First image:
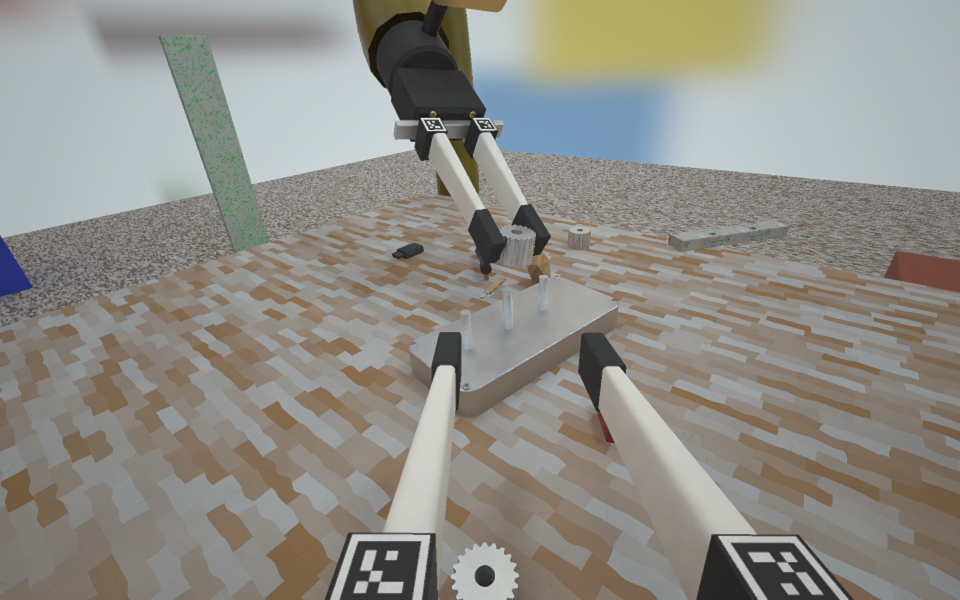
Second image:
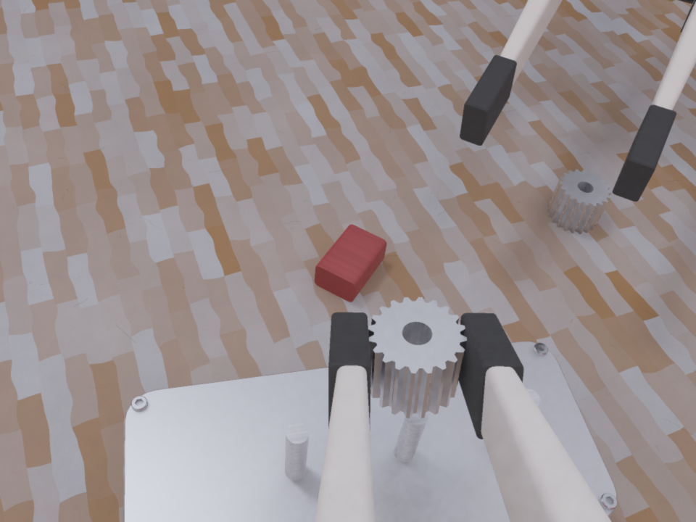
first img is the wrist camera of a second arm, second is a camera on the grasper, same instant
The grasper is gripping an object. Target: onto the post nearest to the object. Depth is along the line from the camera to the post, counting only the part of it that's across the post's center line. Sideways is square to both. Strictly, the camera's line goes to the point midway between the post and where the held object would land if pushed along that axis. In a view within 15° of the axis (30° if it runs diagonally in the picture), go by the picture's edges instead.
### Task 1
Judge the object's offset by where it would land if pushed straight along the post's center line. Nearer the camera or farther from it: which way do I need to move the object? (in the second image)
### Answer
Farther from it.

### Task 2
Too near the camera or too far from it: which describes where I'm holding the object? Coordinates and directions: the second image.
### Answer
Too near the camera.

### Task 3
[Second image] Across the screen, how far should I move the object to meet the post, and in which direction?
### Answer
5 mm to the right

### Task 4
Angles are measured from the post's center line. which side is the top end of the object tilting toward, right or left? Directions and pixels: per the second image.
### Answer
left

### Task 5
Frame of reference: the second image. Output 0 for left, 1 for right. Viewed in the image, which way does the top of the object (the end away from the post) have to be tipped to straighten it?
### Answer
1

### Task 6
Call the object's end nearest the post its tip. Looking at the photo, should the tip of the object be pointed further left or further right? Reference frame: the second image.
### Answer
It should be pointed further left.

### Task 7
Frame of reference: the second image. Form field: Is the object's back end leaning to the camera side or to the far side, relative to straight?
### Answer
The back end leans 3.9° to the far side.
